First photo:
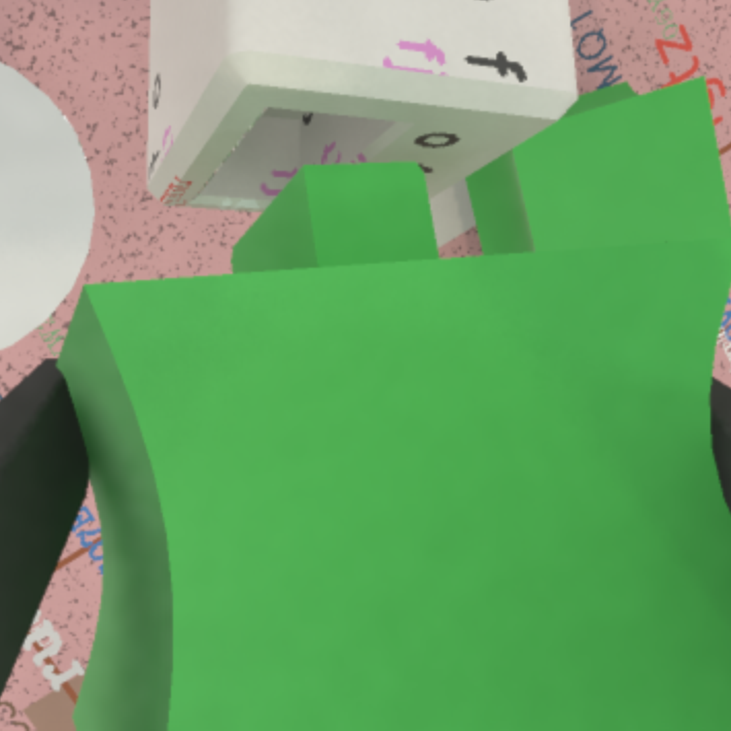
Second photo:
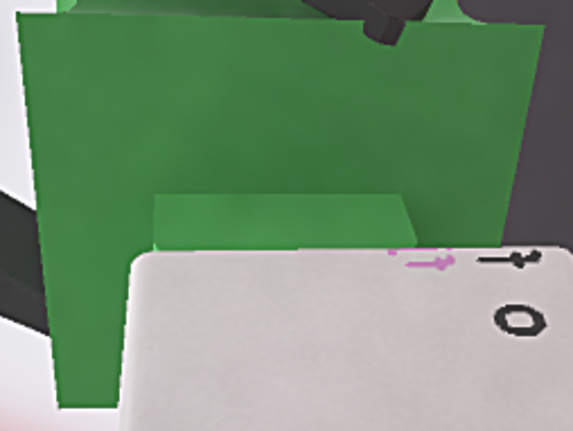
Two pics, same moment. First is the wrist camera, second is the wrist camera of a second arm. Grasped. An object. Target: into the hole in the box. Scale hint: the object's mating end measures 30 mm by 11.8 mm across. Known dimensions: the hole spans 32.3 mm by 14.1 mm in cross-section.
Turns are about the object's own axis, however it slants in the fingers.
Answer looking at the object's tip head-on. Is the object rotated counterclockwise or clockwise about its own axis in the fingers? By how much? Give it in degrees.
17° counterclockwise
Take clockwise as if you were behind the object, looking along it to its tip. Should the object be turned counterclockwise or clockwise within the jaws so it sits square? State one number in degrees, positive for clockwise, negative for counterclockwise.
-17
